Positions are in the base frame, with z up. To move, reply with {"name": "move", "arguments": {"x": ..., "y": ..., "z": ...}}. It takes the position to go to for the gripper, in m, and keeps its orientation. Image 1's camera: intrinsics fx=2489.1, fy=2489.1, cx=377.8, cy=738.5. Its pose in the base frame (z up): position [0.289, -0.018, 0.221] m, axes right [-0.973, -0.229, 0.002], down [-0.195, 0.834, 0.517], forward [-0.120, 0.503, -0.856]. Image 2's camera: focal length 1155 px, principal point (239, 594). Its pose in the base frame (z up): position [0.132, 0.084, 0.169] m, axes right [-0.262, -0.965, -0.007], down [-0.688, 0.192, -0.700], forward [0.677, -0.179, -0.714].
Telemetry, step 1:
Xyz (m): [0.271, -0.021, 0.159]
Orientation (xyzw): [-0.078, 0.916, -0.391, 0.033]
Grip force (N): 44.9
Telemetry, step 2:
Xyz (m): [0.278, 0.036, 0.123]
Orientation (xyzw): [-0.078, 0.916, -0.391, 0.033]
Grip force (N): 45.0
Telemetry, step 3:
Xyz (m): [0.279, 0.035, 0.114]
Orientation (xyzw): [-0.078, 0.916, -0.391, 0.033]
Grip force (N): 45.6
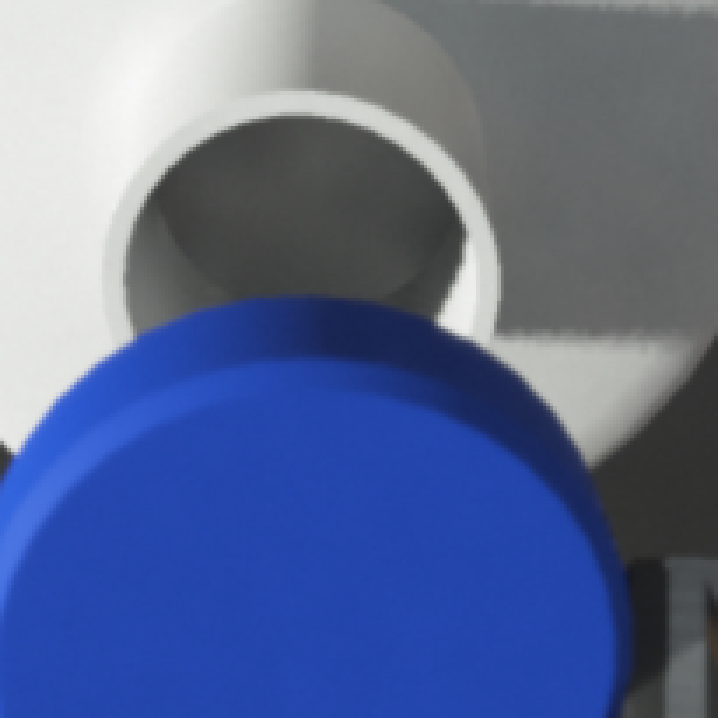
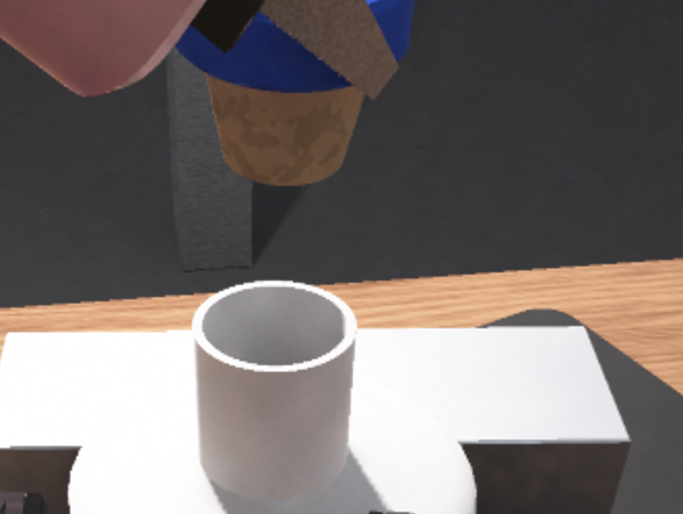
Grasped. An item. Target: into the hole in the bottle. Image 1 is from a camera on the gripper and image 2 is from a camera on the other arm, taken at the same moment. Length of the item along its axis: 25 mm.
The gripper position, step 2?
[0.278, 0.036, 0.123]

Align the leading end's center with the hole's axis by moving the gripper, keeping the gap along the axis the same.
{"name": "move", "arguments": {"x": 0.279, "y": 0.036, "z": 0.114}}
